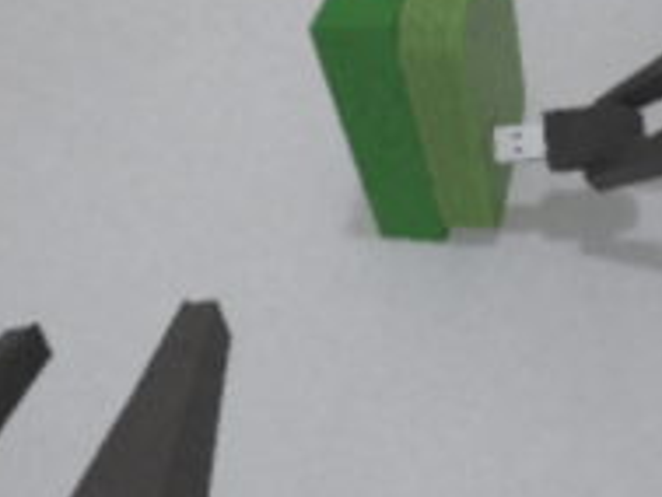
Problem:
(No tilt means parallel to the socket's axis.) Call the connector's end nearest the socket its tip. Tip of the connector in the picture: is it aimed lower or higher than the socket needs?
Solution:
lower
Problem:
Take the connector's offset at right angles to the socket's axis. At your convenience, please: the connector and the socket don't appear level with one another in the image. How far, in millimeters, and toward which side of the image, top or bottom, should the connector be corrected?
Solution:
Toward the top, 4 mm
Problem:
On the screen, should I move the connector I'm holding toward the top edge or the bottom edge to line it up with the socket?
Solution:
top
